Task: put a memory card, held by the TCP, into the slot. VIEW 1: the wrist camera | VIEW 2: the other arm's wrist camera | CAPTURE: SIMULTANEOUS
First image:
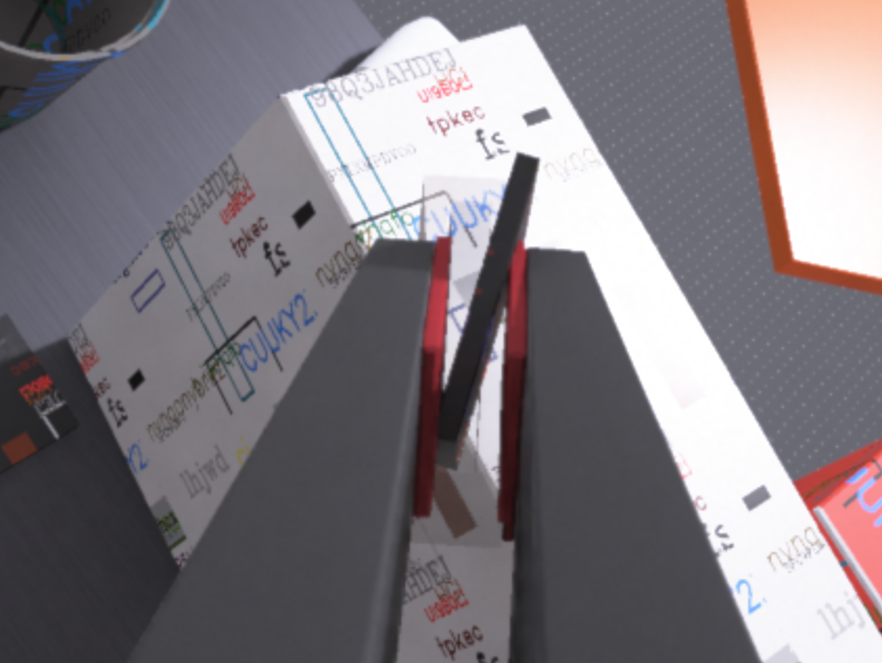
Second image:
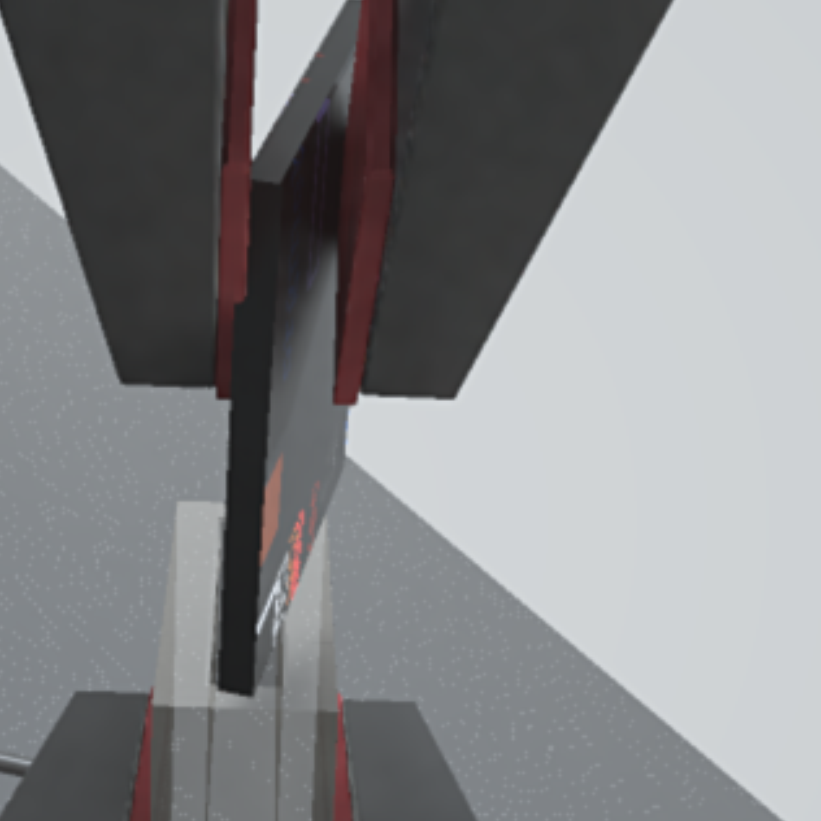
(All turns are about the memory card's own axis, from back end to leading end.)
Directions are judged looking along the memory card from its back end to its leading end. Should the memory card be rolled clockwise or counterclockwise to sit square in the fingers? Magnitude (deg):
13° counterclockwise

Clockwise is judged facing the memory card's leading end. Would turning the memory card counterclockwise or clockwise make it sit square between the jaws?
clockwise
